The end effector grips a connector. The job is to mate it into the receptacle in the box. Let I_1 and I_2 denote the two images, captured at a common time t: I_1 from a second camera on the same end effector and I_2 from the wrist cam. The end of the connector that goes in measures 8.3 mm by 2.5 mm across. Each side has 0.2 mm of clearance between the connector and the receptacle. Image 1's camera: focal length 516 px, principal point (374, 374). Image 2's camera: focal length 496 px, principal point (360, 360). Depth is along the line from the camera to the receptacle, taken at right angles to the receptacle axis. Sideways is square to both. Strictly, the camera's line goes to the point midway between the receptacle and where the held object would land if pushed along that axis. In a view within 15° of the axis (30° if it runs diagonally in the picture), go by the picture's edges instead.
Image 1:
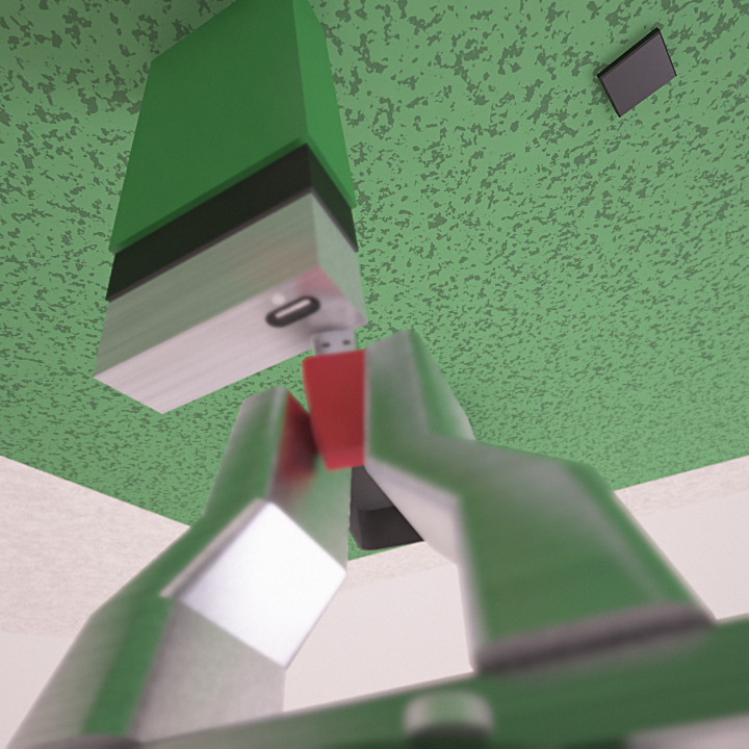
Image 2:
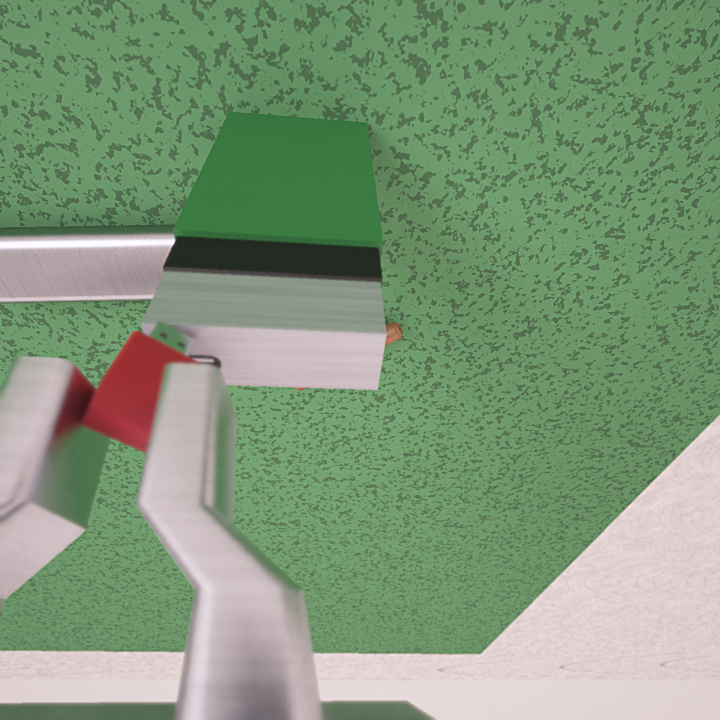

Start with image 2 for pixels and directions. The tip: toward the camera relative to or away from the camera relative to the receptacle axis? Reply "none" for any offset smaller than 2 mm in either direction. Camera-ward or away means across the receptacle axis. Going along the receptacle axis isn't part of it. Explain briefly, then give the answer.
Image 2: tip at (175, 333), receptacle at (196, 362)
Image 1: tip at (332, 334), receptacle at (292, 312)
Let g be the gap along the axis, d the offset away from image 2's camera, and s the offset to the right in image 2
s ≈ -5.7 mm
In image 2 it looks -4.7 mm out along the axis: 0.72 g + 0.69 d + 0.02 s = -4.7
In image 1 it looks 4.4 mm out along the axis: 0.74 g - 0.66 d + 0.13 s = 4.4
Solving: g = 0.5 mm, d = -7.2 mm
=> Toward
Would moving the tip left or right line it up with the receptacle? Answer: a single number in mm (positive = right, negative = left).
+5.7
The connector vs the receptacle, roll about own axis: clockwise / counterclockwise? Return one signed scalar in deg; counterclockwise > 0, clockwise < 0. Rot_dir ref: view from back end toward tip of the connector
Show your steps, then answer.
Across its tip, its midline runs from (156, 322) to (194, 343)
Matched to the receptacle, that would run from (155, 330) to (196, 335)
So it's rolled about 32° clockwise
=> -32
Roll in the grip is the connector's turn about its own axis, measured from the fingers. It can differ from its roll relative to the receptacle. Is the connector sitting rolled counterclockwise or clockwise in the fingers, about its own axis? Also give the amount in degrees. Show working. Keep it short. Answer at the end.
Across its tip, its midline runs from (156, 322) to (194, 343)
Square in the fingers, that would run from (155, 330) to (196, 335)
So it's rolled about 32° clockwise
=> 32° clockwise
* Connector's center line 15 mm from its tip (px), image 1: (350, 400)
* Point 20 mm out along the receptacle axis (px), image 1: (299, 411)
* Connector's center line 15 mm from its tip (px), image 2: (146, 386)
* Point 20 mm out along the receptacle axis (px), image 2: (174, 437)
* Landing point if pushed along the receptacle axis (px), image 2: (176, 331)
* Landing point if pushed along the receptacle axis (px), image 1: (332, 332)
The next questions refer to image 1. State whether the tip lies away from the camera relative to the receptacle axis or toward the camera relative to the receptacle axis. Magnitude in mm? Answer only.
6.3 mm away
